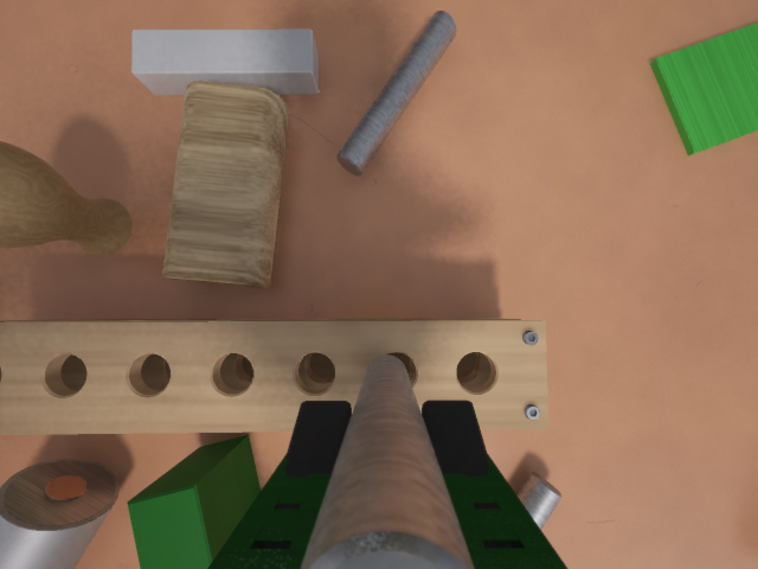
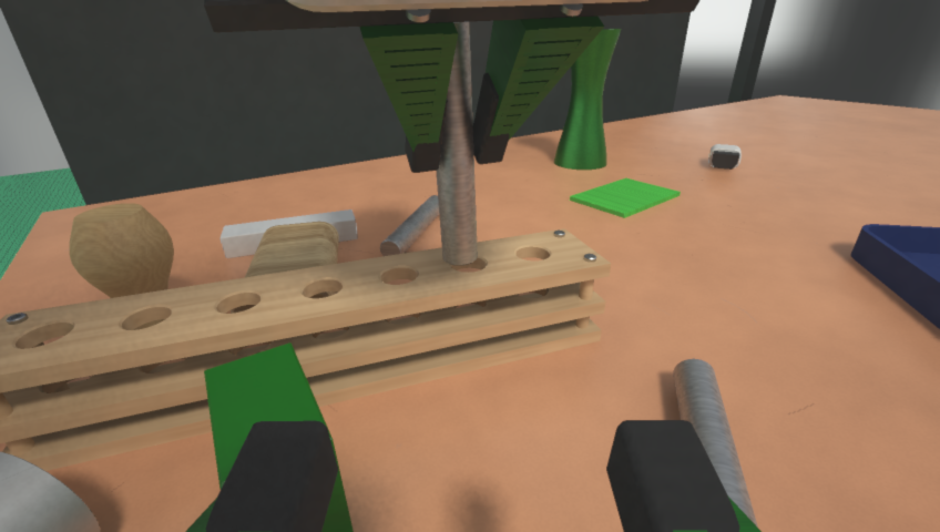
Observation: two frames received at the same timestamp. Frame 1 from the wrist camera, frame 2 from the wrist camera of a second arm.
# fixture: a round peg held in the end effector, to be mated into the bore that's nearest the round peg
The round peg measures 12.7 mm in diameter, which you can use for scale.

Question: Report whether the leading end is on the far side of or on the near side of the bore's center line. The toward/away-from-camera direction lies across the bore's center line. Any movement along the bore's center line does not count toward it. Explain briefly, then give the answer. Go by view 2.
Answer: Leading end at (460, 258), bore at (468, 263)
Gap along the axis ≈ 2.6 mm
Pushed straight in, it lands at (460, 264)
Its miss has a component of 1.2 px to the near side
Scale that way ≈ 1.25 px/mm
Offset = 1.2 / 1.25 = 1.0 mm
So: near side
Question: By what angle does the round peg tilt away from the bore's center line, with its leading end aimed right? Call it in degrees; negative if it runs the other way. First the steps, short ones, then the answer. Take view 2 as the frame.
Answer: Leading end at (460, 258)
50 mm back along its center line: (452, 114)
If it were straight, that would be at (455, 114)
The difference has a component of 3.8 px left
At about 3.22 px/mm, that's 3.8 / 3.22 = 1.2 mm
Its back end leans asin(1.2 / 50) = 1° that way, so its leading end points right
So: 1
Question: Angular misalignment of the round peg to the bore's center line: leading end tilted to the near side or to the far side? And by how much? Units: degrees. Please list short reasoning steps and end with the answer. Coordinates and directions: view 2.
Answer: Leading end at (460, 258)
50 mm back along its center line: (452, 114)
If it were straight, that would be at (455, 114)
The difference has a component of 0.2 px to the near side
At about 0.53 px/mm, that's 0.2 / 0.53 = 0.4 mm
Its back end leans asin(0.4 / 50) = 0° that way
So: 0°
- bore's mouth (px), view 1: (396, 373)
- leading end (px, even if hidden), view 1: (386, 374)
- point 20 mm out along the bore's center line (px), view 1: (400, 389)
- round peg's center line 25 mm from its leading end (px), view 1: (386, 398)
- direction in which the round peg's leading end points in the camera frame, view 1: [0.00, 0.05, 1.00]
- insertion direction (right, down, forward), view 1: [-0.02, 0.05, 1.00]
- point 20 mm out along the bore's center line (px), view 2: (467, 211)
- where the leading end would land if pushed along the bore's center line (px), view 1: (386, 373)
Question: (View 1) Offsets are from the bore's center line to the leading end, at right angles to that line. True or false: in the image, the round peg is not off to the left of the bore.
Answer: False
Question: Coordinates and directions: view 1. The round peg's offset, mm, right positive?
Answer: -3.2 mm
